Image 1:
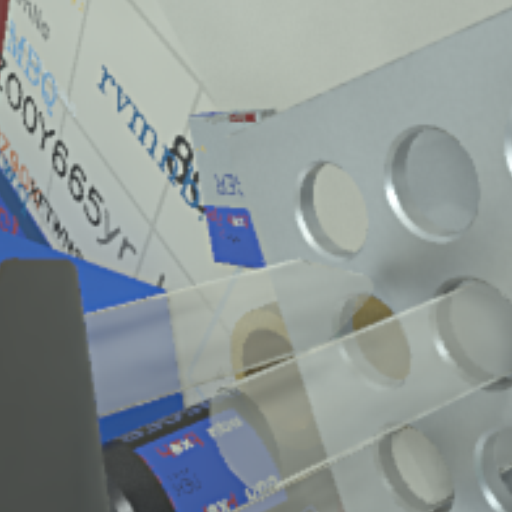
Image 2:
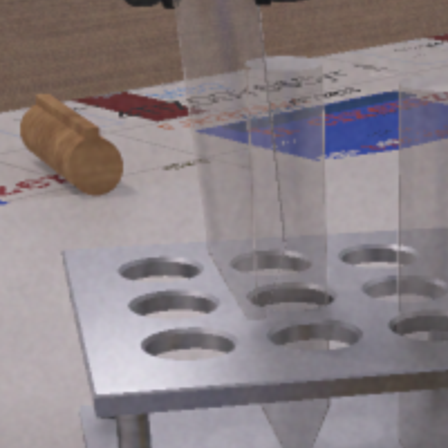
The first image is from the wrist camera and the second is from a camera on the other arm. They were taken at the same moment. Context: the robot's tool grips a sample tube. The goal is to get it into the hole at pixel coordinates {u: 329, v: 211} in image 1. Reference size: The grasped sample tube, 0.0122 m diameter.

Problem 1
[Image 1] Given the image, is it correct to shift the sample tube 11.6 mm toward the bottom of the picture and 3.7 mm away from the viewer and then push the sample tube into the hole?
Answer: Not yet. That move goes the wrong way. Swing the sample tube's back end 4.1° toward the bottom of the picture, pivoting on its tip. Move the sample tube 11.6 mm toward the top of the picture and 3.7 mm away from the viewer. Then slide it straight in.
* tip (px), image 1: (365, 285)
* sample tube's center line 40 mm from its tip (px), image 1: (118, 357)
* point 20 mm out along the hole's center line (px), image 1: (217, 249)
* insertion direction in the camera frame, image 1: [0.86, -0.28, 0.43]
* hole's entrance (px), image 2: (189, 343)
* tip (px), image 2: (255, 317)
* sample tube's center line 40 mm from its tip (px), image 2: (222, 50)
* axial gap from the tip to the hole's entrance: 1.8 mm
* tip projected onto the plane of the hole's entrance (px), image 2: (256, 328)
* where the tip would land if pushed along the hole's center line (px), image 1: (375, 282)

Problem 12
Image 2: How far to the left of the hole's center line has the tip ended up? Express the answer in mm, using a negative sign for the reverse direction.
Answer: -10.5

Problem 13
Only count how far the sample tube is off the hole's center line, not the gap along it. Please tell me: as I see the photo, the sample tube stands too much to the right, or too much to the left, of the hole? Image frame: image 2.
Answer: Too much to the right
